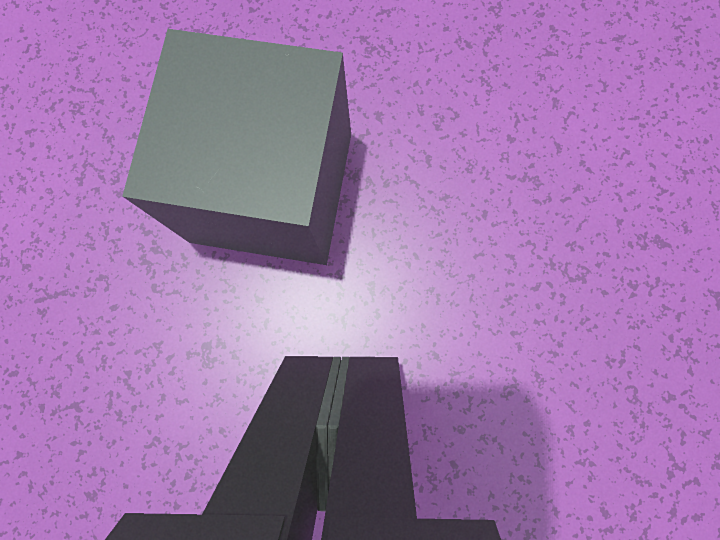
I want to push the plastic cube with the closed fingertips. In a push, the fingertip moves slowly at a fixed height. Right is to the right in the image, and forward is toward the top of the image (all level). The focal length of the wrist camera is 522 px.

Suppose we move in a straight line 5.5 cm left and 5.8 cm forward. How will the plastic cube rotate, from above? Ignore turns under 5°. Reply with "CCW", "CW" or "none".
CW

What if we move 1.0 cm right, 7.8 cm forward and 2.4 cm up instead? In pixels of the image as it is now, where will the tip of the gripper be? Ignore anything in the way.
[375, 96]

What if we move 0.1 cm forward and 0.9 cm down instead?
[343, 382]
